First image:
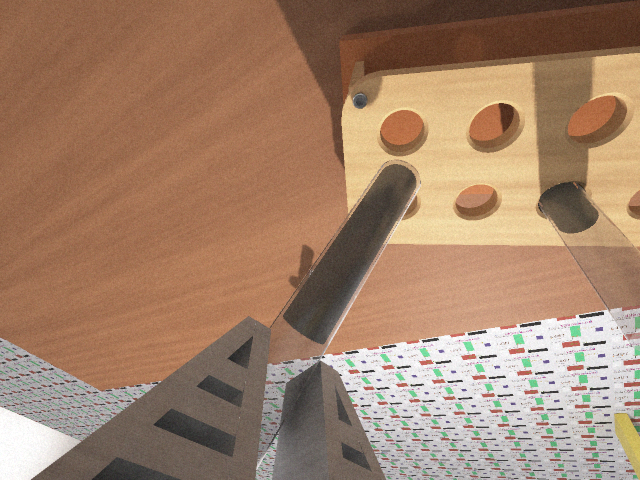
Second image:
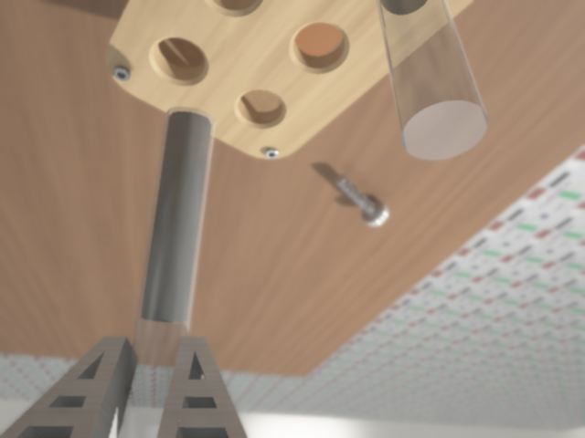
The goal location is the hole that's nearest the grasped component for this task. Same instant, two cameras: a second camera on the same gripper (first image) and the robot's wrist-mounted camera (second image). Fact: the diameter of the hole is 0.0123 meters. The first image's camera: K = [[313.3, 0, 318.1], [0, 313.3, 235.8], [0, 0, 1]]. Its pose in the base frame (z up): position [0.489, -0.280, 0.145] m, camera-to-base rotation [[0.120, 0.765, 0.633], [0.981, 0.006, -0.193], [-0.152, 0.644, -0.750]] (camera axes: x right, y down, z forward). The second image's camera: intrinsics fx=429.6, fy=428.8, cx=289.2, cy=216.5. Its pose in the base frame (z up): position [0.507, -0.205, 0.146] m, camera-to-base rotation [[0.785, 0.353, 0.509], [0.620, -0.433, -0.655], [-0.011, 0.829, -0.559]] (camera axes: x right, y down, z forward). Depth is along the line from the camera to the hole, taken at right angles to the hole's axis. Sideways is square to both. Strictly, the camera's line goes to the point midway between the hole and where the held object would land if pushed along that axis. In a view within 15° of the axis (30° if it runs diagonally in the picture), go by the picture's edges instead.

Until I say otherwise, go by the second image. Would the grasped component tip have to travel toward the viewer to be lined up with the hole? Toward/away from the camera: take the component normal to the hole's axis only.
yes
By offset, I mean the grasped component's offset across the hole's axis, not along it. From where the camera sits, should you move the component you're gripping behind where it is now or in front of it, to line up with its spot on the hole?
In front
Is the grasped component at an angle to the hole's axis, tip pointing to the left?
yes
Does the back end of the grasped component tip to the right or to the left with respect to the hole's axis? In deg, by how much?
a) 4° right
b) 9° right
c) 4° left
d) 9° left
a
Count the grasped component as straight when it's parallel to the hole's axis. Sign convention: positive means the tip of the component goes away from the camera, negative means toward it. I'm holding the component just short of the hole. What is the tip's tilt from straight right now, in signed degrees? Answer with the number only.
-28
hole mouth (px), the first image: x=402, y=133
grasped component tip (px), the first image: x=401, y=175
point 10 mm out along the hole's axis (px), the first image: x=404, y=148
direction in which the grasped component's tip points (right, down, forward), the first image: [0.52, -0.73, 0.44]
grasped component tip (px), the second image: x=191, y=114
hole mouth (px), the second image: x=179, y=62
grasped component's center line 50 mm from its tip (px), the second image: x=161, y=332
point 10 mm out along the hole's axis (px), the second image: x=172, y=89
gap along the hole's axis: 13.8 mm
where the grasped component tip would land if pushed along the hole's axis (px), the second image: x=199, y=76
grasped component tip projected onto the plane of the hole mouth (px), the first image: x=398, y=152
